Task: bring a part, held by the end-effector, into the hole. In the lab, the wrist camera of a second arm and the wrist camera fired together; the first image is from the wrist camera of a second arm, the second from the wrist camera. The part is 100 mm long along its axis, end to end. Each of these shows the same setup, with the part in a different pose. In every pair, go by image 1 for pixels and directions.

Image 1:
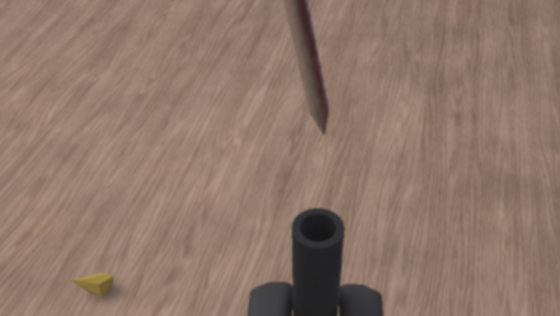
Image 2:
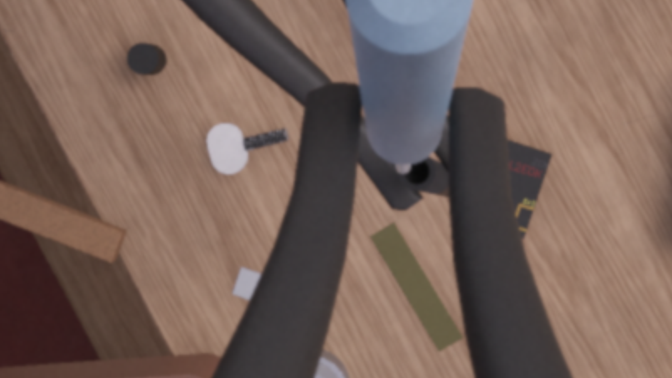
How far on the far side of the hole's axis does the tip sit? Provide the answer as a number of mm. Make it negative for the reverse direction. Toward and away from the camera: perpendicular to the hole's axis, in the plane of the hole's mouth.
+0.5
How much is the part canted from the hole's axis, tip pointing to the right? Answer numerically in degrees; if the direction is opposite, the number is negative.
+11.2
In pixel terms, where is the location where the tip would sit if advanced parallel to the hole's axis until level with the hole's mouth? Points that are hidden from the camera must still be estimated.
(321, 225)
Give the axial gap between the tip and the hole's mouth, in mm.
17.7 mm

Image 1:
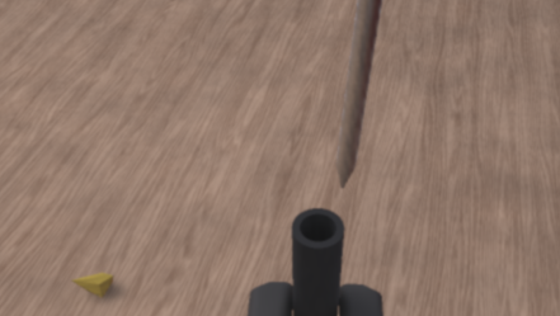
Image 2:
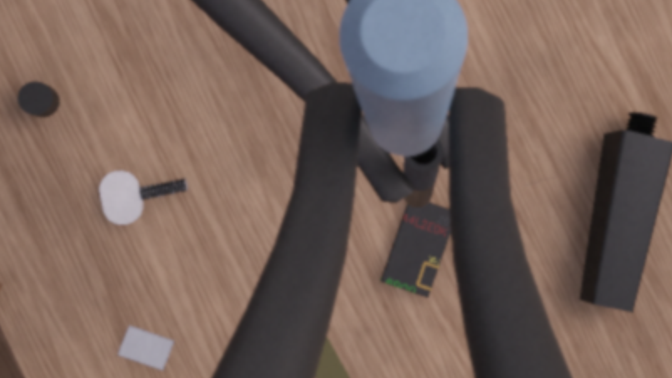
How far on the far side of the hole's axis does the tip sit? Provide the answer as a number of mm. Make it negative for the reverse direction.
-1.6
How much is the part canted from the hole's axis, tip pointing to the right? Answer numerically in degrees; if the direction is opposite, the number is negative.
-3.5
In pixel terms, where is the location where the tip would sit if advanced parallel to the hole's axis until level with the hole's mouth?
(339, 236)
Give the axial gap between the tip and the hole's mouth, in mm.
10.1 mm

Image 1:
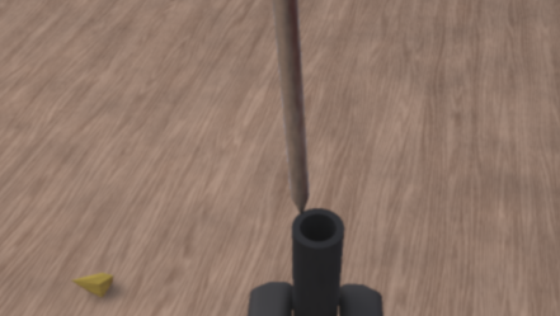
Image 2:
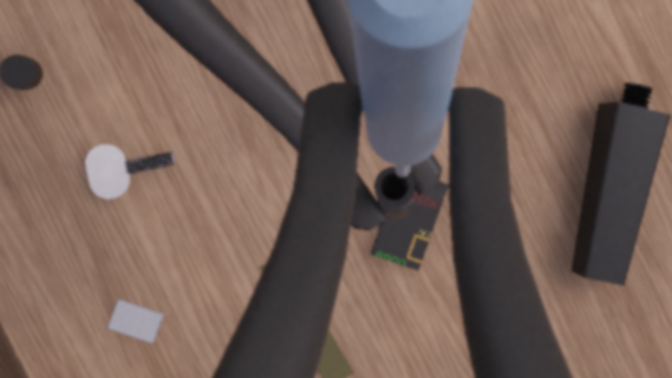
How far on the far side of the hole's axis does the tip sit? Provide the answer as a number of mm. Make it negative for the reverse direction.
-0.9
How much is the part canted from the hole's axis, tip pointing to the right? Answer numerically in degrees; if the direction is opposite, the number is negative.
+2.8
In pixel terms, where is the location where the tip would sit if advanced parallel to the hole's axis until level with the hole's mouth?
(301, 232)
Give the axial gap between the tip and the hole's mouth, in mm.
4.0 mm

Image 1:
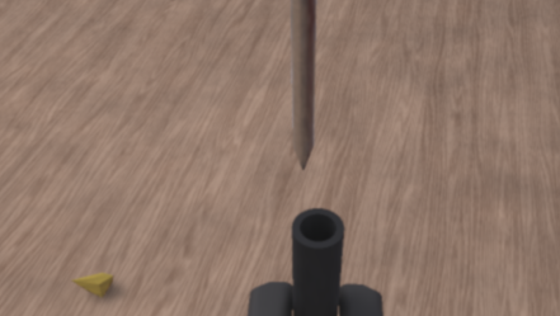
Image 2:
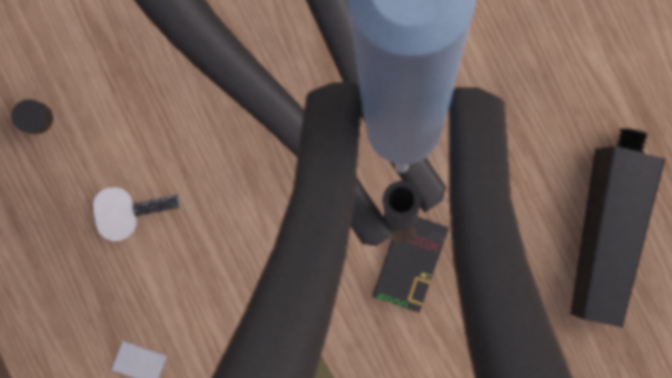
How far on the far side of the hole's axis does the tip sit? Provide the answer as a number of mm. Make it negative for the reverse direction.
-3.3
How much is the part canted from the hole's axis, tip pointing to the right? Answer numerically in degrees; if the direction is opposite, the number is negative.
+0.1
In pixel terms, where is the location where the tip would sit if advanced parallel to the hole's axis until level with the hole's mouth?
(302, 244)
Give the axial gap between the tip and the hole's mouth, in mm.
15.0 mm
